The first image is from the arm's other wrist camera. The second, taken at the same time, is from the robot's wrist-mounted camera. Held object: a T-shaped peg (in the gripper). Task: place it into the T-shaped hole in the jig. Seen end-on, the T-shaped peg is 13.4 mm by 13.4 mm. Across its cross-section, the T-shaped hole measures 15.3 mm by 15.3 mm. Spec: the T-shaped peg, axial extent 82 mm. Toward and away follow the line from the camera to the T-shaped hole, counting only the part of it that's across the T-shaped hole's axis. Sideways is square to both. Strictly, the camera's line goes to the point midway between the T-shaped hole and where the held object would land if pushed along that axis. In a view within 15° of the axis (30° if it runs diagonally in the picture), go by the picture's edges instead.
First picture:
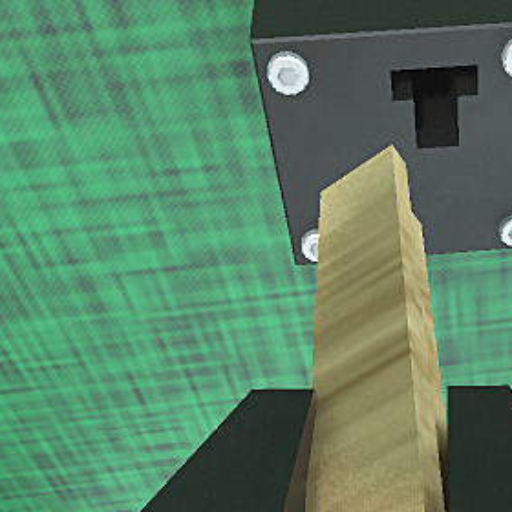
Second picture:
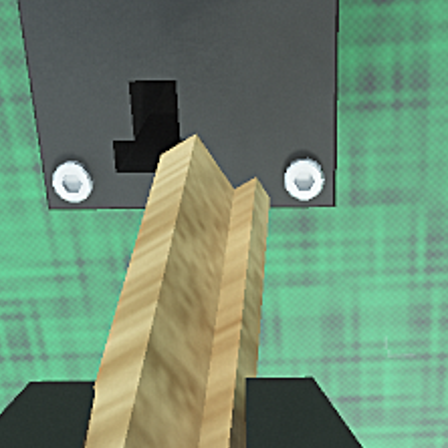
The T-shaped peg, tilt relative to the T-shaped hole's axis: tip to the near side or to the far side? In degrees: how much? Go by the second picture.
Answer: near side, 6.5°

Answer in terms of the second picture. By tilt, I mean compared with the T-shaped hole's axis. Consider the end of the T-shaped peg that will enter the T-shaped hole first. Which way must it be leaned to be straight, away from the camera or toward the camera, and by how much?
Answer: Away from the camera, 6.5°

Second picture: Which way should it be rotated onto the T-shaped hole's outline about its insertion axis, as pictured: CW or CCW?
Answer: CW

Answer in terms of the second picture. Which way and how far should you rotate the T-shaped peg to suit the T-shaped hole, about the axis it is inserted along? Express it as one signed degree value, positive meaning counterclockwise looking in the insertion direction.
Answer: -30.2°

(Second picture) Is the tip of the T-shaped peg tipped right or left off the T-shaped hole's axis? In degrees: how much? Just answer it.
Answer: left, 3.5°

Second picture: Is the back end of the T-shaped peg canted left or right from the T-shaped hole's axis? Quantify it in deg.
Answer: right, 3.5°
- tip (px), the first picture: (381, 202)
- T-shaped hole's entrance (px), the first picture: (436, 109)
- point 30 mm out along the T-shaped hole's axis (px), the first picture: (452, 206)
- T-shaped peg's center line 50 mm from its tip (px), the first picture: (393, 405)
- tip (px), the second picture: (205, 182)
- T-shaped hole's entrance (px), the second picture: (156, 127)
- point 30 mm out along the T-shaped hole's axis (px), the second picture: (126, 183)
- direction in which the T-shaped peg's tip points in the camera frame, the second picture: [0.04, -0.64, 0.77]
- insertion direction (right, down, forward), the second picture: [0.05, -0.53, 0.84]
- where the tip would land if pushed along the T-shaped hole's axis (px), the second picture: (221, 130)
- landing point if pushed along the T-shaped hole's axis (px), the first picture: (374, 109)
